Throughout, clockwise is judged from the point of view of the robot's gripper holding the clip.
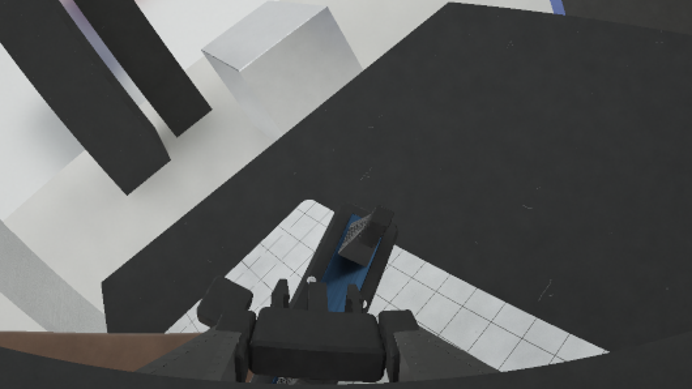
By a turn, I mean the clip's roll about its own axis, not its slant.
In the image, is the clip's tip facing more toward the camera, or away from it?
Away
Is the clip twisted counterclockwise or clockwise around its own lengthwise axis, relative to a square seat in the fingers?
Clockwise
